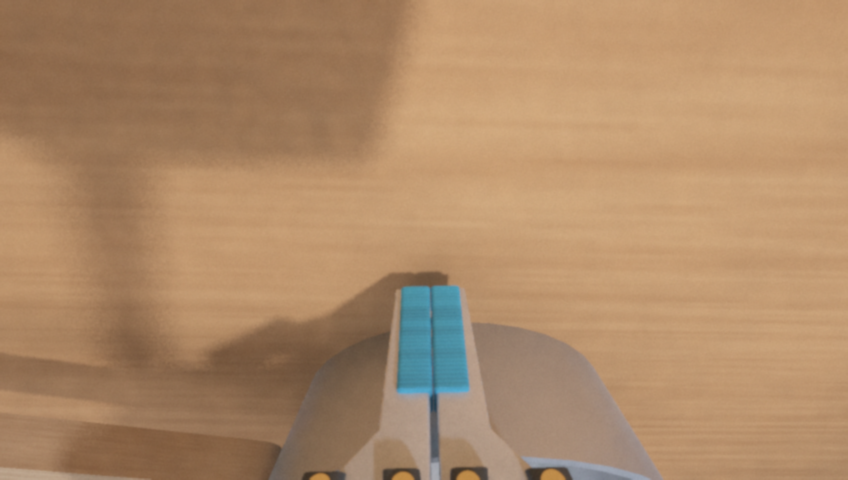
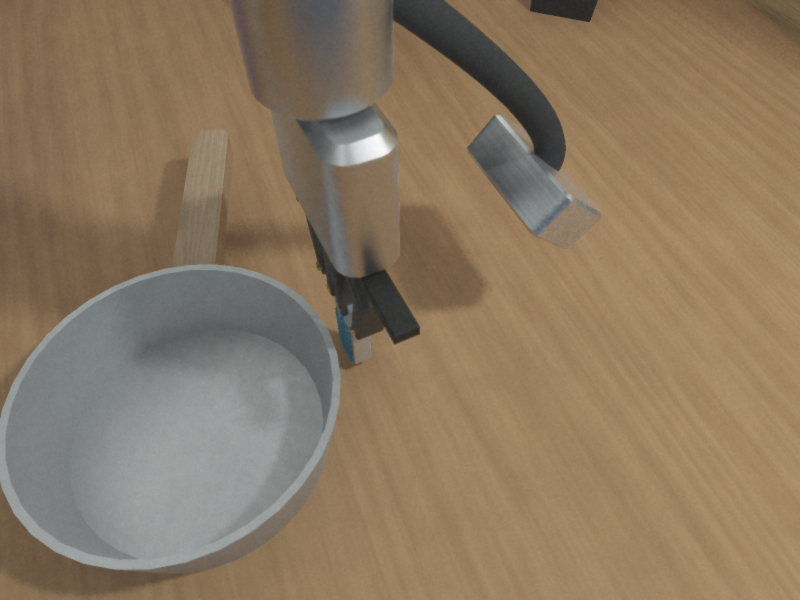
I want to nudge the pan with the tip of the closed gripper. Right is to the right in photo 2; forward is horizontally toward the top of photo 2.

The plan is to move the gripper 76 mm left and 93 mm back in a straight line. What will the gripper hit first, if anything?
The pan
